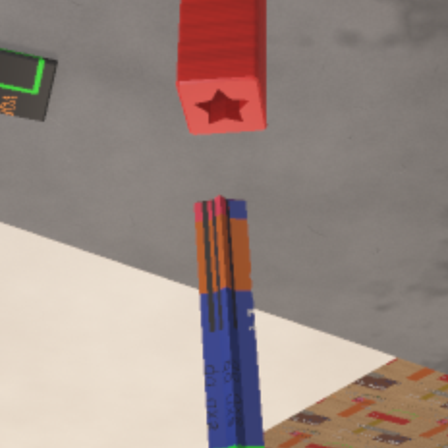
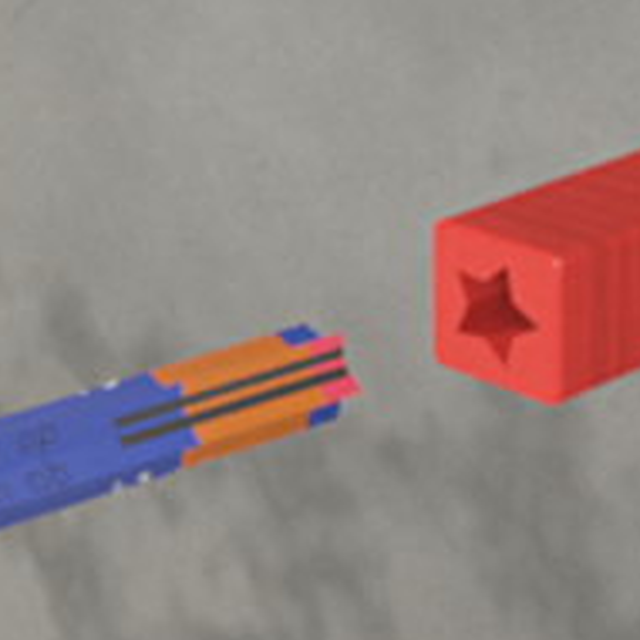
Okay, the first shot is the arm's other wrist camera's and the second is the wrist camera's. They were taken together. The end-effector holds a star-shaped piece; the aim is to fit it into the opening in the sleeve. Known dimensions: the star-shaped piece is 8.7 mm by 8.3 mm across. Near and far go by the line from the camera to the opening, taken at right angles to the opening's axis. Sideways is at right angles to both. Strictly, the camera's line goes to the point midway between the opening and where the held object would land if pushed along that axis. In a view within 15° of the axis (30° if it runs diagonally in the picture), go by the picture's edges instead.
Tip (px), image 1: [219, 203]
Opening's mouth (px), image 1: [222, 108]
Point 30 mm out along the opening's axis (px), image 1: [219, 253]
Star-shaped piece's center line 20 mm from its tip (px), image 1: [227, 316]
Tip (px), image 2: [332, 367]
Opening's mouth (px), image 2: [492, 312]
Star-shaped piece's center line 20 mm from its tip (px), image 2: [134, 430]
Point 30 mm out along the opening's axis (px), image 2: [253, 405]
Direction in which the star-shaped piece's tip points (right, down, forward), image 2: [0.90, -0.22, 0.38]
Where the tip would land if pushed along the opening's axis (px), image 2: [485, 308]
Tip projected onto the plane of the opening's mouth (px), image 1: [222, 111]
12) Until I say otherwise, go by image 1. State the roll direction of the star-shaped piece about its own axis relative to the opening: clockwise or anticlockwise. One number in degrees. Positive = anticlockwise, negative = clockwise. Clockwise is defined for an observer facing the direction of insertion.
-8
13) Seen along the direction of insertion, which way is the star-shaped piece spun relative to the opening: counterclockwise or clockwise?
It's spun clockwise.
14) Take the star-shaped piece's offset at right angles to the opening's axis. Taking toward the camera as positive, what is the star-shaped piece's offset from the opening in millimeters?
-0.8 mm
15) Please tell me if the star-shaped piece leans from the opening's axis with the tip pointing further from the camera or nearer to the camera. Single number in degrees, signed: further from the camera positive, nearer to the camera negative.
-10
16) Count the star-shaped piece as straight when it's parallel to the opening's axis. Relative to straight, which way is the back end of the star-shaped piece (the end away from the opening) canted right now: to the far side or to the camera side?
Far side
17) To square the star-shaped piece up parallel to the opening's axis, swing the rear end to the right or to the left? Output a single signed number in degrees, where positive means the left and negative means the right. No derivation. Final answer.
5
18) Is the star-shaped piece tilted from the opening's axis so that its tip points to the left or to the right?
Left
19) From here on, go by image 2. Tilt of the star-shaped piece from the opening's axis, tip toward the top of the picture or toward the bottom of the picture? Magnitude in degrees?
3° down
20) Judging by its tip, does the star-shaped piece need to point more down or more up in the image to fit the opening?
up
